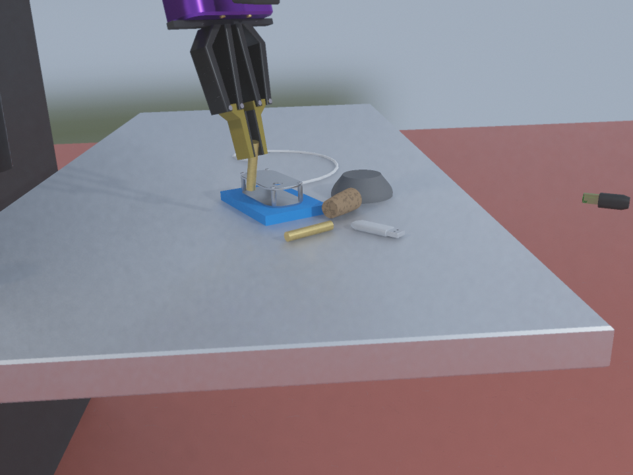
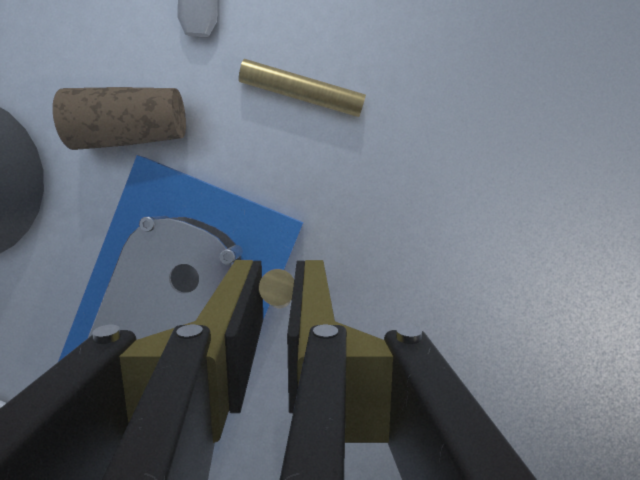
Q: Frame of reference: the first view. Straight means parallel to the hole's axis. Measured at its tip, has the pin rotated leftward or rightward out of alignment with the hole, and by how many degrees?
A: Leftward, 7°

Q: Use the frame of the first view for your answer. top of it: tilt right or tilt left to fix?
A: left

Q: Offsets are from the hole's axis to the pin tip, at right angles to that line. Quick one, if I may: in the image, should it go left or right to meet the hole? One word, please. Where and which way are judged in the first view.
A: right

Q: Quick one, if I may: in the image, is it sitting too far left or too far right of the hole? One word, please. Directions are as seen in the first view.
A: left

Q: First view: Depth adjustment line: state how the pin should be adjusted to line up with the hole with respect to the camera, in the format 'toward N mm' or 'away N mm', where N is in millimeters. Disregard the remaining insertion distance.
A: away 21 mm

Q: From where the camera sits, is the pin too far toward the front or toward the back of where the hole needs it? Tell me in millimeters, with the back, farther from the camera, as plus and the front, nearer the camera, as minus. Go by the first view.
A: -21 mm

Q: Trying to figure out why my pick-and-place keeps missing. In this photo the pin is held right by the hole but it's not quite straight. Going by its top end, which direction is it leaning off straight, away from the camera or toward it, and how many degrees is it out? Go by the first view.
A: Toward the camera, 12°

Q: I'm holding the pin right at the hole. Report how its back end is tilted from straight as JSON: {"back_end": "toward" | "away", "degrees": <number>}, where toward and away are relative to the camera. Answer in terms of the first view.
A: {"back_end": "toward", "degrees": 12}

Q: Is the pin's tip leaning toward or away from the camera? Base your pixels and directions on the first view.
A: It's leaning away from the camera.
